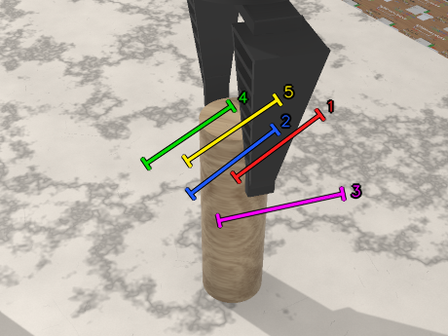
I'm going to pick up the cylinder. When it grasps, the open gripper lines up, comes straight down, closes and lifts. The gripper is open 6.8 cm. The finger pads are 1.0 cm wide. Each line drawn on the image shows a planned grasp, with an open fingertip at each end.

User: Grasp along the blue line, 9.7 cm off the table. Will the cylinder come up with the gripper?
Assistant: Yes
